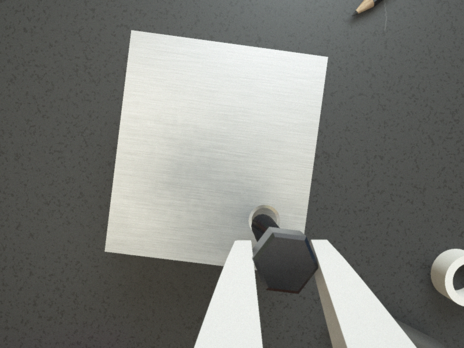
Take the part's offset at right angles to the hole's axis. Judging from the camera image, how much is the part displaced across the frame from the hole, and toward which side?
2 mm toward the left

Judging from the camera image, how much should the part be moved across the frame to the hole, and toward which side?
2 mm toward the right
